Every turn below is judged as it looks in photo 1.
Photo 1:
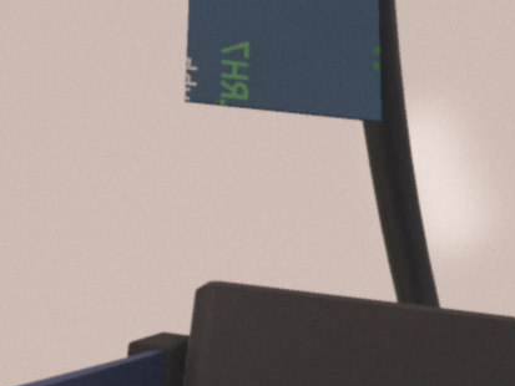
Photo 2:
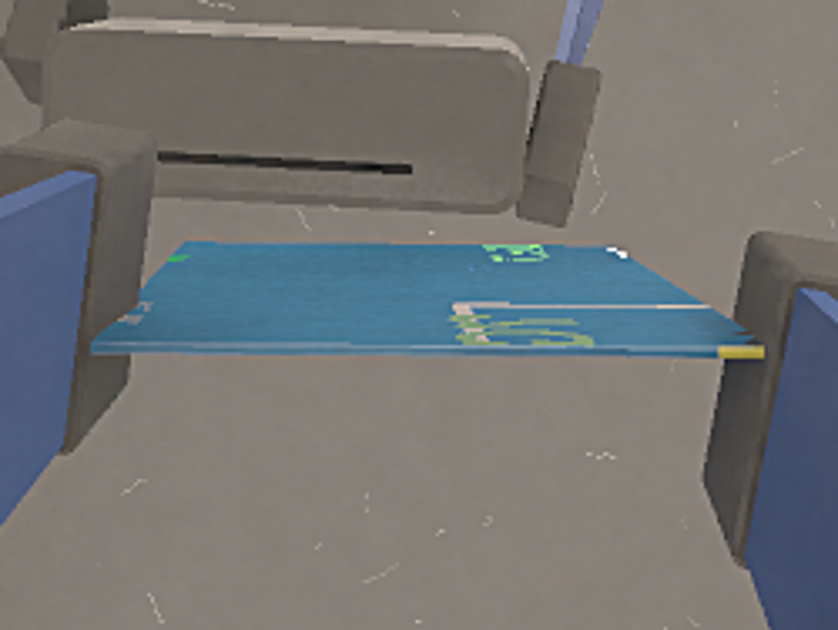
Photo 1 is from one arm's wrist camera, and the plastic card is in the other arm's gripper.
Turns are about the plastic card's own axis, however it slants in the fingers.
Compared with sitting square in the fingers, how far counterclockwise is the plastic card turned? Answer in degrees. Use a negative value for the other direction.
-8.3
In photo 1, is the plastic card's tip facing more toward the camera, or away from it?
toward
